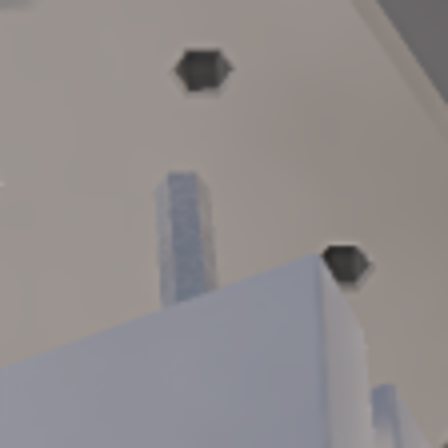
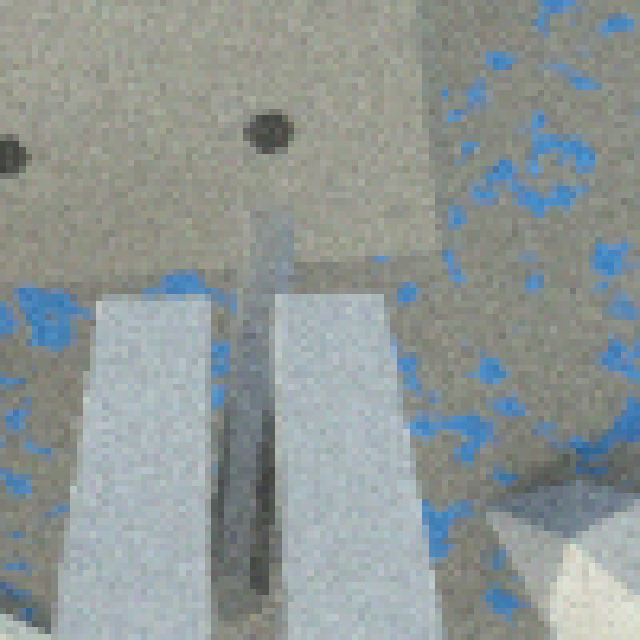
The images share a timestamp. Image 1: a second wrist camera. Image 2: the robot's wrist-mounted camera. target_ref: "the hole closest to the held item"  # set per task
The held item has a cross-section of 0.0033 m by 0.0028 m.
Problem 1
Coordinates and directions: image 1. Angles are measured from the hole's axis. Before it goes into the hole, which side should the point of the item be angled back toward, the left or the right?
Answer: It should be angled back toward the right.
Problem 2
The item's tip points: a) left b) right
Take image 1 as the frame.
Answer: a
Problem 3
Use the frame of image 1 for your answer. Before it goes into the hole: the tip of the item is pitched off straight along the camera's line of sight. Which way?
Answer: Toward the lens
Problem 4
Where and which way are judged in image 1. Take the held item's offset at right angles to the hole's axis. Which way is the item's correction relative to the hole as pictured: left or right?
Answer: Right
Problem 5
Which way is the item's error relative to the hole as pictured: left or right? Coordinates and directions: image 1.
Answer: Left
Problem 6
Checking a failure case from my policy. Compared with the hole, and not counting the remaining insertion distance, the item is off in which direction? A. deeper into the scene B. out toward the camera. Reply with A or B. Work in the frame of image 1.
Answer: A
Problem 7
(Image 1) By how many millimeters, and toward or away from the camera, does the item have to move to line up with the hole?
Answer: 0.8 mm toward the camera.
